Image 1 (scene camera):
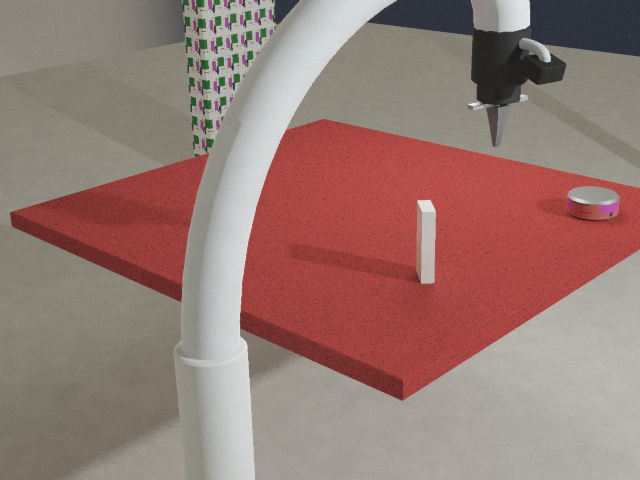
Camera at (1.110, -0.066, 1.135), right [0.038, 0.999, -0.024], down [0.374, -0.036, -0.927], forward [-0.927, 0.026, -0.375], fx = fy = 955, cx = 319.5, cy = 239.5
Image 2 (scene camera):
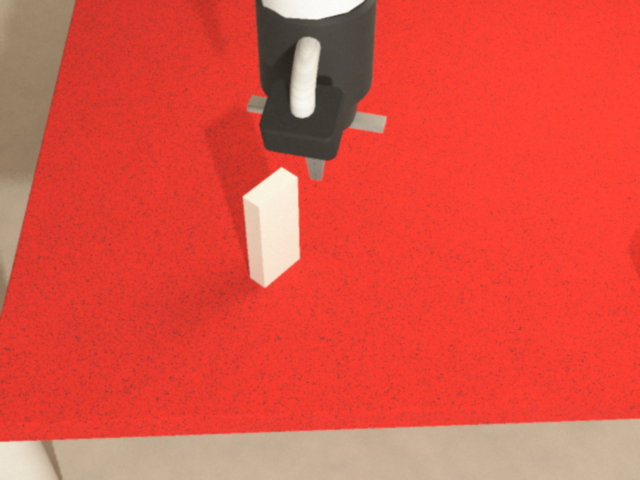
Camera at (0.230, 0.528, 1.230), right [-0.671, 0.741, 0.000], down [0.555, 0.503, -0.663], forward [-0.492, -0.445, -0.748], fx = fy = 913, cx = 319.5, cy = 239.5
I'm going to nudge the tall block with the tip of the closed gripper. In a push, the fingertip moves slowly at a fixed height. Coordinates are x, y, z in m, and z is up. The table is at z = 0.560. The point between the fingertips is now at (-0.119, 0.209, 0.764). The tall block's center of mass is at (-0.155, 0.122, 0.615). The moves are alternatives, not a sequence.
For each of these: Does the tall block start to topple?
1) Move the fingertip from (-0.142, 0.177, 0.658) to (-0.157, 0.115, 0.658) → Yes.
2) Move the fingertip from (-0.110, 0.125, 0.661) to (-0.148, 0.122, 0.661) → Yes.
